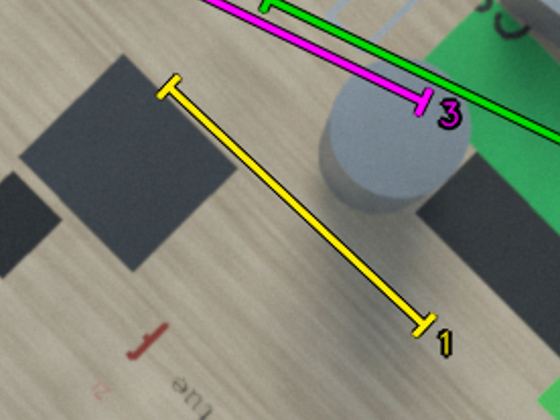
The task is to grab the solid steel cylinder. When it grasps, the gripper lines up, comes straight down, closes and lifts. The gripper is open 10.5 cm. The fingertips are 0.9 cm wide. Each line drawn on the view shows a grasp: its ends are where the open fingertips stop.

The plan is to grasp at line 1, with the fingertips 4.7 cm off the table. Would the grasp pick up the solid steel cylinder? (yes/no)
no
